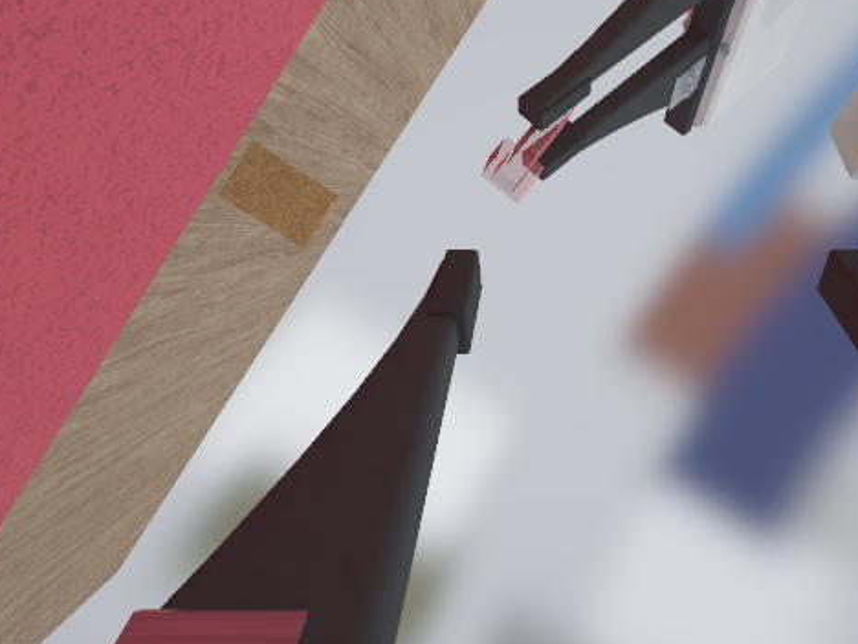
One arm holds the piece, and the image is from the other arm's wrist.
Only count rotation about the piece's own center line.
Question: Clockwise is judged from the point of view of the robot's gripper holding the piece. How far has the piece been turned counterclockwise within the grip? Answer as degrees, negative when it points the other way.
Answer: 20
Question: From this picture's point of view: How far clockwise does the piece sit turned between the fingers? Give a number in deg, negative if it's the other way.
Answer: 20
